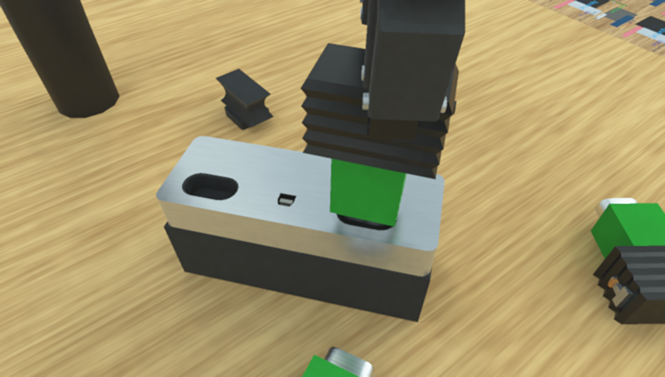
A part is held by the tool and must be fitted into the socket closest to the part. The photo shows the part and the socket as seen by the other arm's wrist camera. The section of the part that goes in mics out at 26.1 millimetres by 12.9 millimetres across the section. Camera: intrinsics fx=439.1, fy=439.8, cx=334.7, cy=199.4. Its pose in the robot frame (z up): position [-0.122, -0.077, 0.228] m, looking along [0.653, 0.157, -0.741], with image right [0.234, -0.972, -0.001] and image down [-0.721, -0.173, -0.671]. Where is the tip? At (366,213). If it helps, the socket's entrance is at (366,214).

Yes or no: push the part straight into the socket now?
Yes. It's lined up and straight, so guide it straight in.

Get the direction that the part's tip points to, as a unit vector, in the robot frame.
[-0.03, 0.02, -1.00]

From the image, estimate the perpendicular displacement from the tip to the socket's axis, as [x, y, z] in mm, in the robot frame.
[-0.1, -0.1, 0.0]

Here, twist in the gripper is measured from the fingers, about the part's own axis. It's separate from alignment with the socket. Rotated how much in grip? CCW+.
-14°

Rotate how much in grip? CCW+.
+14°

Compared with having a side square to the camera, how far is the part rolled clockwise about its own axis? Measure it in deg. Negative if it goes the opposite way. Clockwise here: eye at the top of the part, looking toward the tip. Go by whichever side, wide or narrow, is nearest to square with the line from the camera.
7
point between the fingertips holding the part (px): (387,100)
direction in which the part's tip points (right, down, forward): [-0.03, 0.69, 0.72]
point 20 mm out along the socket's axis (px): (368,185)

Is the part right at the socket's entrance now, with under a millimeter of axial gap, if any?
yes
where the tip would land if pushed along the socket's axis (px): (366,214)
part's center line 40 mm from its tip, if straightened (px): (371,151)
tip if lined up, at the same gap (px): (366,213)
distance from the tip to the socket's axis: 0.01 cm
